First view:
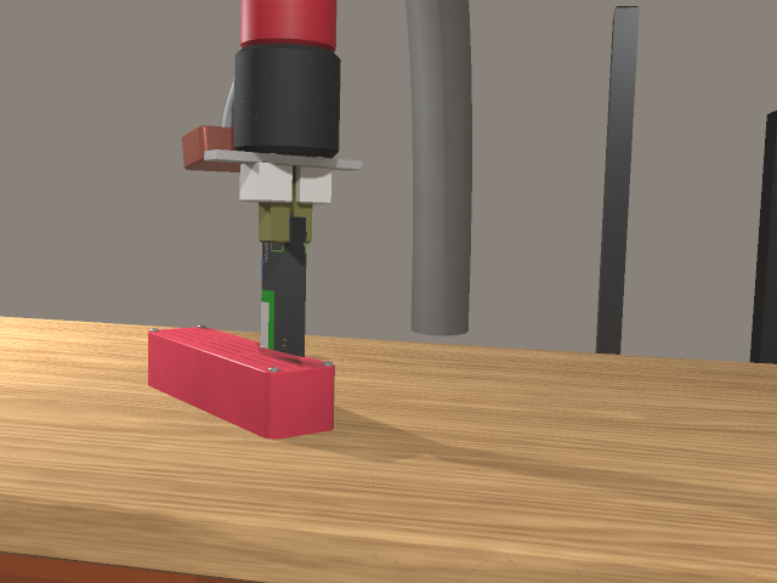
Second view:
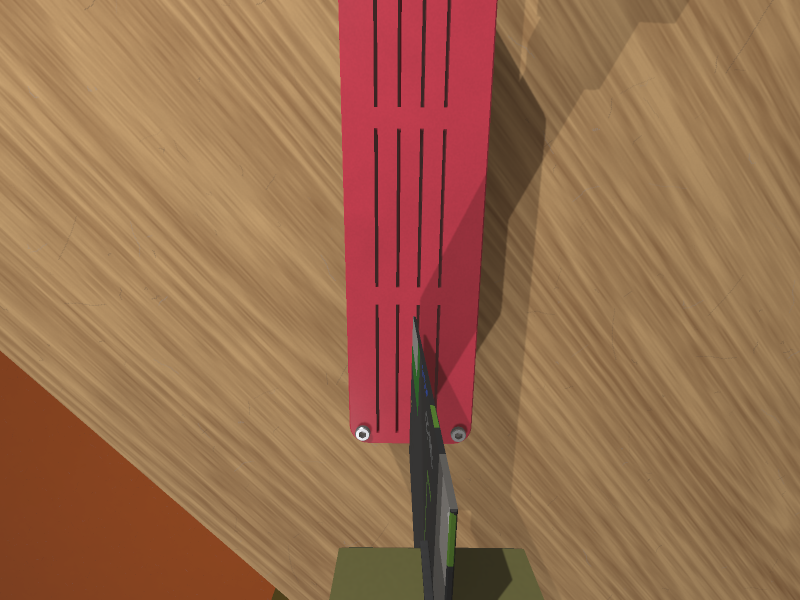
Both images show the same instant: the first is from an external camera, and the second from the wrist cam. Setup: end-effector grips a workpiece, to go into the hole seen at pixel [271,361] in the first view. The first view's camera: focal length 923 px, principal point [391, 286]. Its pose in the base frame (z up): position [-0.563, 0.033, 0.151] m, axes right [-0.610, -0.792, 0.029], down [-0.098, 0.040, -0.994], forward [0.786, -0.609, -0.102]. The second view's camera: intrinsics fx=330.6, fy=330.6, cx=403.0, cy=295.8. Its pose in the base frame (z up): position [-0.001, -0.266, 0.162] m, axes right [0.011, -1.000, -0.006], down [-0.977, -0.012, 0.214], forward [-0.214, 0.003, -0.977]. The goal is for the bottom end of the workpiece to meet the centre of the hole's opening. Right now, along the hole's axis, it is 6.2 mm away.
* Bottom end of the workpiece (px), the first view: [281, 352]
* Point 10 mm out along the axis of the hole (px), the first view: [271, 346]
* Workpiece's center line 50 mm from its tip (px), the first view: [283, 273]
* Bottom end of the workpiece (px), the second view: [412, 385]
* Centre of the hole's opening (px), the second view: [397, 371]
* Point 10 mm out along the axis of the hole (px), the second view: [396, 383]
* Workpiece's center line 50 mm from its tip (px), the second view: [421, 484]
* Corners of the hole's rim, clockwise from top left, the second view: [396, 307], [399, 307], [398, 430], [395, 430]
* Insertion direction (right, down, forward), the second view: [0.01, -0.21, 0.98]
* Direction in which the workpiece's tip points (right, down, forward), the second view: [-0.02, -0.18, 0.98]
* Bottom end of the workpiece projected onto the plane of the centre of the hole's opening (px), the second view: [411, 378]
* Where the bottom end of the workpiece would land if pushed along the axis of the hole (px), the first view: [281, 361]

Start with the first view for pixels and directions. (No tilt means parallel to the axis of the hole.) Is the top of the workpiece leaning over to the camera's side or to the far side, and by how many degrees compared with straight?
To the far side, 2.4 degrees.

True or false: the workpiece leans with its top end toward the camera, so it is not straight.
False

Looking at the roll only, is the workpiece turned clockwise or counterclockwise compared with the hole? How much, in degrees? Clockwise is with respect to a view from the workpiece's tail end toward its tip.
Clockwise, 0.8°

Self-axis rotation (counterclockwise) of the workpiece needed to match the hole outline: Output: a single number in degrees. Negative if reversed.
+0.8

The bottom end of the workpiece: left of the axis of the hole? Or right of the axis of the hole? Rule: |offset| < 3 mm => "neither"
Right

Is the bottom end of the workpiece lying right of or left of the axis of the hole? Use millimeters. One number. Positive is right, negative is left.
+6.4

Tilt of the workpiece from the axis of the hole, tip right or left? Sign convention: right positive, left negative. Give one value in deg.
0.0
